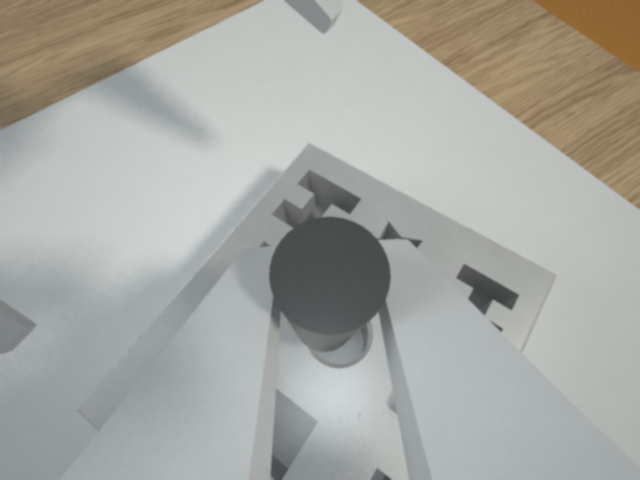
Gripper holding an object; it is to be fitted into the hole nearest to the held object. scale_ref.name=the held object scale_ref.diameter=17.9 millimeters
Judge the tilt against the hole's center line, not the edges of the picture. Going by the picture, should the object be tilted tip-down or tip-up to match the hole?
tip-down
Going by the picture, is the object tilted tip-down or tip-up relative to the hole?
tip-up
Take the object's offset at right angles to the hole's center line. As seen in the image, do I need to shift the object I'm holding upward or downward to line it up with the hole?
downward
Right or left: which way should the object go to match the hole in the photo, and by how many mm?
Right, 4.3 mm
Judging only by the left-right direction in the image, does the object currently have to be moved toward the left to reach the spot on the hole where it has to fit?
No
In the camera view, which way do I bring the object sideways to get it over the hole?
To the right
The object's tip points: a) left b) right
a
